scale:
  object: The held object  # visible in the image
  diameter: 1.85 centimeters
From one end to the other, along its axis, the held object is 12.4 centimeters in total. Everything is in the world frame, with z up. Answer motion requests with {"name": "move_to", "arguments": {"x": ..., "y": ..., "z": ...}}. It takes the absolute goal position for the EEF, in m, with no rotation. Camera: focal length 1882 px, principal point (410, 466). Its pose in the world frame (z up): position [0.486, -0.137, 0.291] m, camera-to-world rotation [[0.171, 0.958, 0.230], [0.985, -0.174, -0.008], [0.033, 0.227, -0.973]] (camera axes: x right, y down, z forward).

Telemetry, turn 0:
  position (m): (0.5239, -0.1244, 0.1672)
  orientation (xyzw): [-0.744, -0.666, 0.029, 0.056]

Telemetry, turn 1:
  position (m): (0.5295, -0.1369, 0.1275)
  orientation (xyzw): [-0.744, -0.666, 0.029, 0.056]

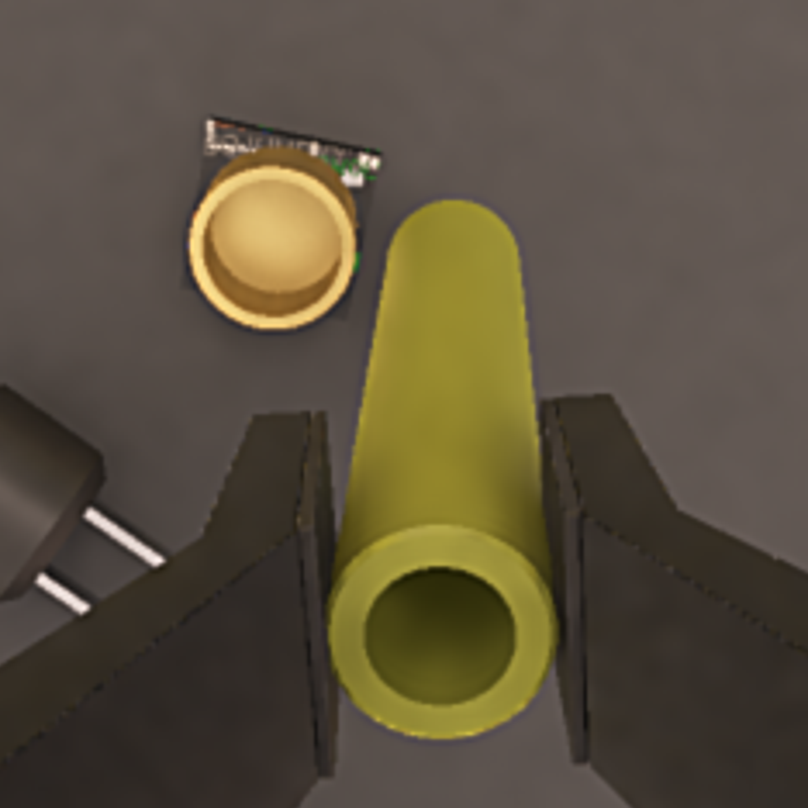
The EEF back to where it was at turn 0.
{"name": "move_to", "arguments": {"x": 0.5239, "y": -0.1244, "z": 0.1672}}

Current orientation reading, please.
[-0.744, -0.666, 0.029, 0.056]

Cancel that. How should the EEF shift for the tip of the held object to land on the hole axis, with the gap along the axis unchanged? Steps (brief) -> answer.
Now at (0.5295, -0.1369, 0.1275)
Move by (-0.0051, -0.0254, -0.0005)
x: 0.5295 - 0.0051 = 0.5244
y: -0.1369 - 0.0254 = -0.1623
z: 0.1275 - 0.0005 = 0.1270
=> {"name": "move_to", "arguments": {"x": 0.5244, "y": -0.1623, "z": 0.1270}}
